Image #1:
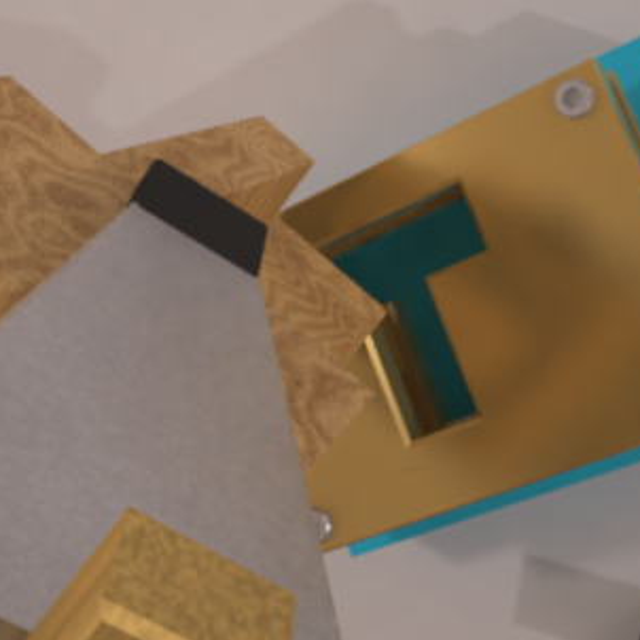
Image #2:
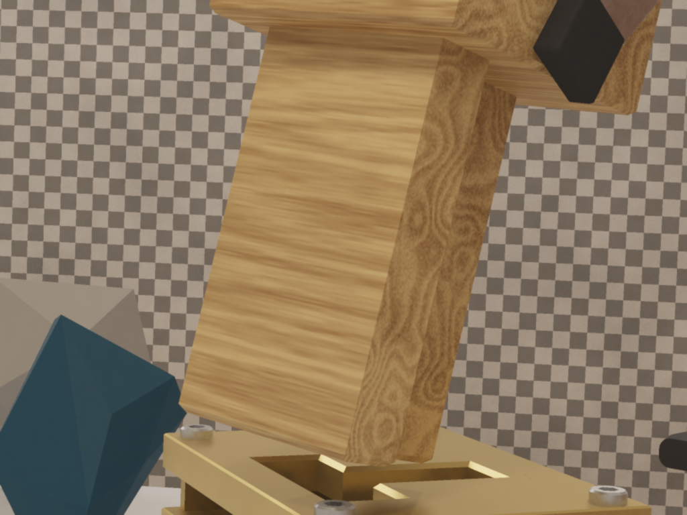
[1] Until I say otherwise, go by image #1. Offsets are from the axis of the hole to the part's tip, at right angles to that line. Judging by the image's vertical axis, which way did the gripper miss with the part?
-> Up
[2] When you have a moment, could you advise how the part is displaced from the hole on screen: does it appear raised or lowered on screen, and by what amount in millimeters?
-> Raised, 13.8 mm
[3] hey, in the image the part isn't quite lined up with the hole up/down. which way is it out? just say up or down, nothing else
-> up
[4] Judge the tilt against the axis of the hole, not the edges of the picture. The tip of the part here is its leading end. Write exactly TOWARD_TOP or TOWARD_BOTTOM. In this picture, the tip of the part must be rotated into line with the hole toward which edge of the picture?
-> TOWARD_BOTTOM
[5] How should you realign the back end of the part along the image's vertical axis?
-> Tilt it up
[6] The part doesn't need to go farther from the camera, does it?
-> No, it doesn't.
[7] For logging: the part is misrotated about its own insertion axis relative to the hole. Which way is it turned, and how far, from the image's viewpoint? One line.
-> counterclockwise 25 degrees
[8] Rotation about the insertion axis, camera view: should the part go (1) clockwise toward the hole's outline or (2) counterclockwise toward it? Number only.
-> 1
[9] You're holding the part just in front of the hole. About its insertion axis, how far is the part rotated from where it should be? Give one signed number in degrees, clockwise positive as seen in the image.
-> -25°
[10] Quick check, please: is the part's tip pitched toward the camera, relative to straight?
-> No
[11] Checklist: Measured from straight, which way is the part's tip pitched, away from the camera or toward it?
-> The tip is pitched 4° away from the camera.
